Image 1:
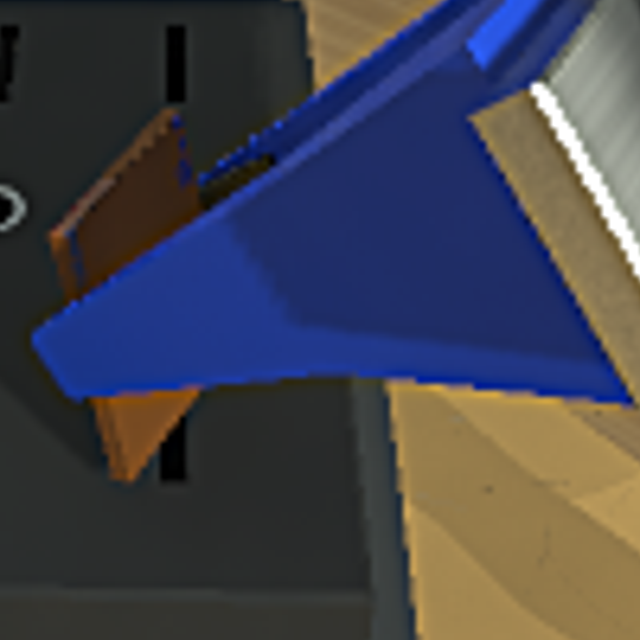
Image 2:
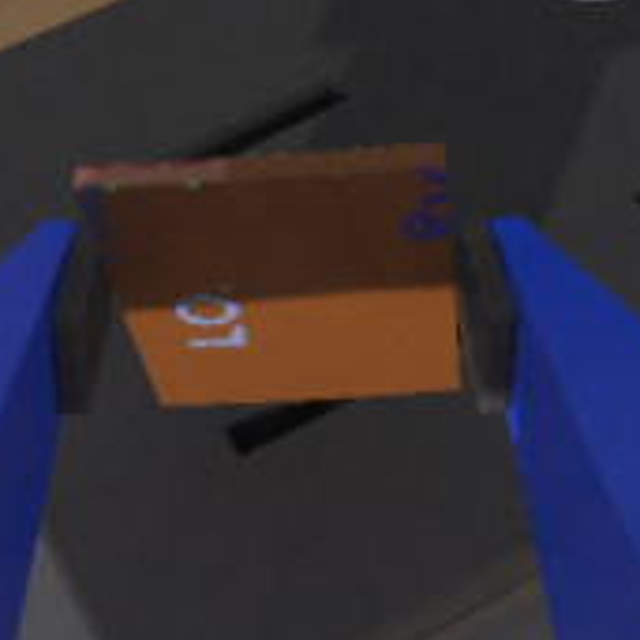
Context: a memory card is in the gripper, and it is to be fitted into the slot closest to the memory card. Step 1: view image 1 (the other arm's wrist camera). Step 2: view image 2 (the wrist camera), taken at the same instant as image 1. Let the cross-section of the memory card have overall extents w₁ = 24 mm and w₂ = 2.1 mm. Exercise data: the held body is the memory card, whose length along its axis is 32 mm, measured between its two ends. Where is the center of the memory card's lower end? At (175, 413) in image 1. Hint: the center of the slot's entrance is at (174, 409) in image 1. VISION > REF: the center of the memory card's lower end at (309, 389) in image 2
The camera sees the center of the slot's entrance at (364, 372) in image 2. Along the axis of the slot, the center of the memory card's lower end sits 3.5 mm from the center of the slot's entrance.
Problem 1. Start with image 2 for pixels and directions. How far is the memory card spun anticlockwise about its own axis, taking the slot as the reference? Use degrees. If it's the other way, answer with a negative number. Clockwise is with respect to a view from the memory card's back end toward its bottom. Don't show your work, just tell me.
-28
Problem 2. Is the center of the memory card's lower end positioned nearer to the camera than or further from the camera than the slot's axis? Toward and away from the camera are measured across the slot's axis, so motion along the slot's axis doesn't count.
Nearer
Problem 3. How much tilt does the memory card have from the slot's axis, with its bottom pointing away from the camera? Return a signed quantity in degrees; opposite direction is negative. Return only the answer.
-10
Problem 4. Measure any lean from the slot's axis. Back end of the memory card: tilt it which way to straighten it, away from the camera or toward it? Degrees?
Toward the camera, 10°
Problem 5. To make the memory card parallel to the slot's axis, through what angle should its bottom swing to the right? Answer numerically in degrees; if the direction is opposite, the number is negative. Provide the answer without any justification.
-5
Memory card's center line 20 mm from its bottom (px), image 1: (140, 265)
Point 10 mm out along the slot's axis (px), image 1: (175, 339)
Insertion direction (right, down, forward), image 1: [0.08, 0.83, 0.56]
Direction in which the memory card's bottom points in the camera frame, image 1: [0.27, 0.82, 0.50]
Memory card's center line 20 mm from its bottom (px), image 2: (279, 264)
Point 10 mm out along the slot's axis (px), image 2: (365, 335)
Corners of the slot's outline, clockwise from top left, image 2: (223, 425), (480, 289), (499, 316), (240, 455)
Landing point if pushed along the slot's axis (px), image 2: (310, 401)
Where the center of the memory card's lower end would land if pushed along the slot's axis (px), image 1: (174, 438)
